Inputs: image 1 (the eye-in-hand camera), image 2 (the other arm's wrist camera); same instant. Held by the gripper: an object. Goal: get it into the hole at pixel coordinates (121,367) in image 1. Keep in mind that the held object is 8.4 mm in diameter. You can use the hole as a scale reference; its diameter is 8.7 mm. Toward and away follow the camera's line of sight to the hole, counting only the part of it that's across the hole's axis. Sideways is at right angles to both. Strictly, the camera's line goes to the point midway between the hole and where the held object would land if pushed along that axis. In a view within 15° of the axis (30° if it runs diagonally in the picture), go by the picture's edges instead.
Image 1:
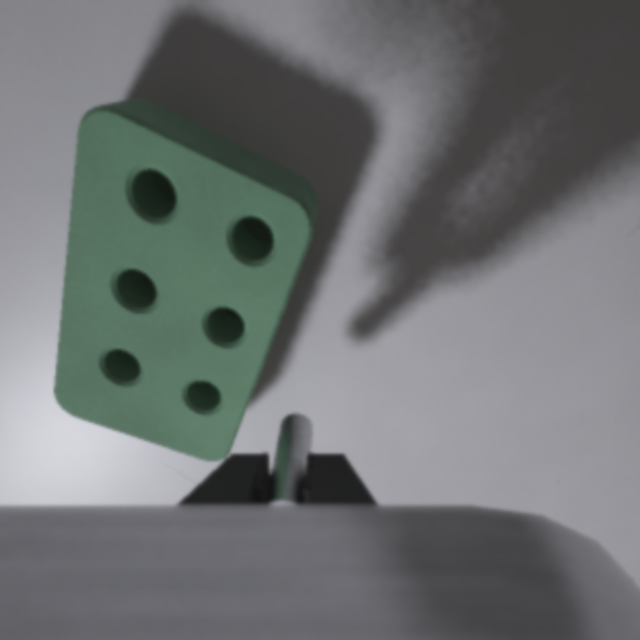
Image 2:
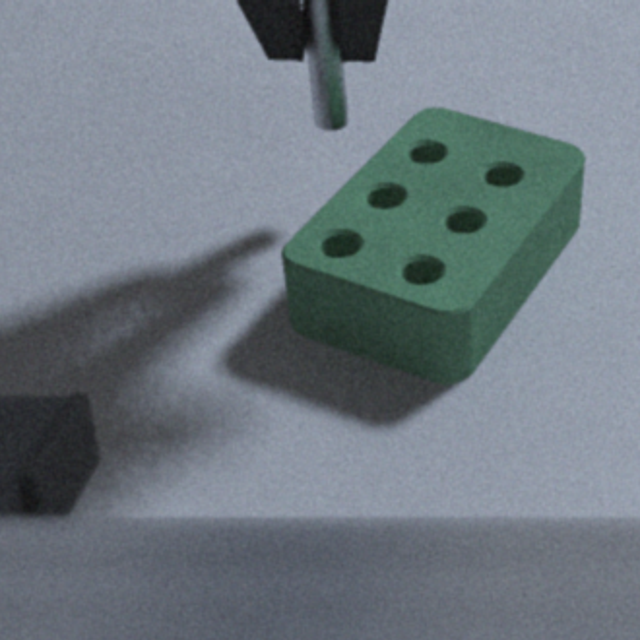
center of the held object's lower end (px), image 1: (296, 427)
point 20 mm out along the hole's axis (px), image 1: (89, 411)
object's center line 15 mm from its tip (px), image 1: (291, 463)
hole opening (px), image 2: (502, 174)
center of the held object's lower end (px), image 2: (331, 121)
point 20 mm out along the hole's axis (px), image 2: (504, 97)
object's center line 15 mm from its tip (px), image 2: (326, 64)
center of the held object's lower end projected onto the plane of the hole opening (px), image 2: (332, 133)
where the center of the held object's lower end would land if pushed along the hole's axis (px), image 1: (297, 420)

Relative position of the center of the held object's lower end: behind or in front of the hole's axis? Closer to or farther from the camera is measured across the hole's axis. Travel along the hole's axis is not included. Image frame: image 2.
behind

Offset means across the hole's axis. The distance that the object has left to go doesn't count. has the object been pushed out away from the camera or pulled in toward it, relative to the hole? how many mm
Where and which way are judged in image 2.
pushed out away from the camera, 18.8 mm
